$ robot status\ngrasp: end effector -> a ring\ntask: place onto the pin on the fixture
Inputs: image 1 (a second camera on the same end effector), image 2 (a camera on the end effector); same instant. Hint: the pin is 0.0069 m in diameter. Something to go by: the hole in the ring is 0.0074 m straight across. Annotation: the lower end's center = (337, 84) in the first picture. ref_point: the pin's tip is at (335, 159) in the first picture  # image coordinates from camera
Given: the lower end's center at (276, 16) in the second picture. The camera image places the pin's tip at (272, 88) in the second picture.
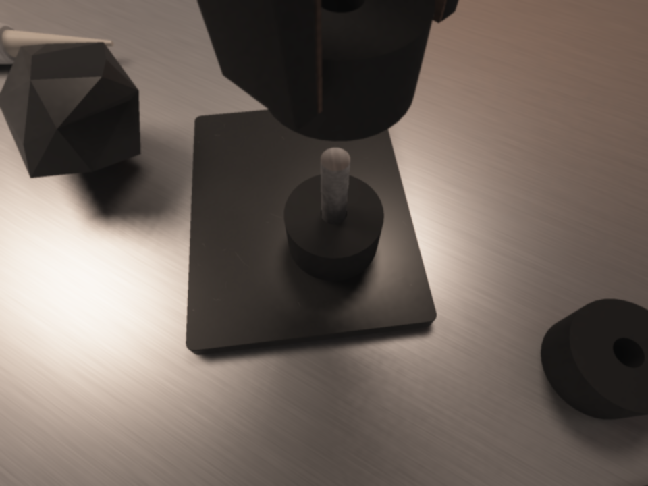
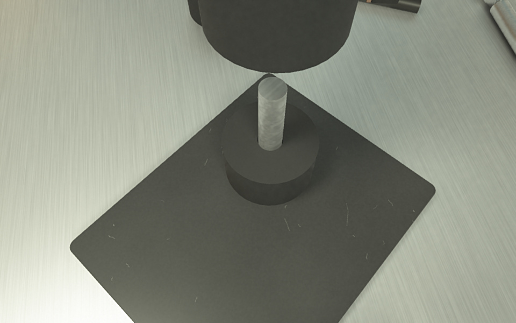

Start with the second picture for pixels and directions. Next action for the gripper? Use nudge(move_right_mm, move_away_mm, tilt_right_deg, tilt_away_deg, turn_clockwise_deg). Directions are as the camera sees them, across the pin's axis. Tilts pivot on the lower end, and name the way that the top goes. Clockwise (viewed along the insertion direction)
nudge(0.0, 0.0, 0, 0, 0)
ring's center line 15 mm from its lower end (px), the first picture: (340, 3)
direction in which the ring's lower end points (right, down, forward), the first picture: [0.00, 0.47, 0.88]
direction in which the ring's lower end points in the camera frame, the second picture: [0.00, 0.47, 0.88]
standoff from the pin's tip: 21 mm
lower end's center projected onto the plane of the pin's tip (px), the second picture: (272, 88)
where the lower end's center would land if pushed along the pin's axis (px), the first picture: (335, 159)
